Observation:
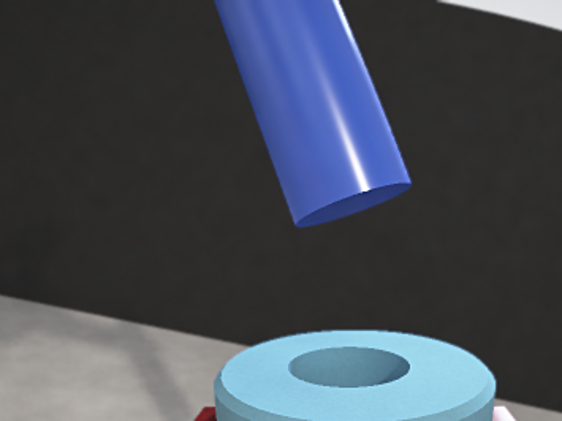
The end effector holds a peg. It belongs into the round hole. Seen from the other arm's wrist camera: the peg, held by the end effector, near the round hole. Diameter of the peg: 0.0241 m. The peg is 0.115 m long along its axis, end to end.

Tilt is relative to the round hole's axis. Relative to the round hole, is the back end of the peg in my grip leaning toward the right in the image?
No
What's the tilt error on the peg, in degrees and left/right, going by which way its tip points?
20° right
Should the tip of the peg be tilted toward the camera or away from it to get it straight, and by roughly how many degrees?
Away from the camera, 12°
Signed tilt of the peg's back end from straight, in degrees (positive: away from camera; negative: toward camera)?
+12°
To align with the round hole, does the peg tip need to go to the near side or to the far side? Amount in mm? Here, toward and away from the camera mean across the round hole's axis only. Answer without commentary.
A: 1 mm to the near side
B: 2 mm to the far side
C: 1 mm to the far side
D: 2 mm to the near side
B
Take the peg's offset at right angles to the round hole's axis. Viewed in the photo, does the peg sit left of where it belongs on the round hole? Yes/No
No
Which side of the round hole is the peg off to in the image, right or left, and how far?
Right, 1 mm
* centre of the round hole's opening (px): (349, 365)
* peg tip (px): (353, 205)
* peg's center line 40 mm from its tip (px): (288, 33)
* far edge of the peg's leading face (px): (357, 212)
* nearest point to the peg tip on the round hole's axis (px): (348, 204)
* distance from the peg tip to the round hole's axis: 3 mm
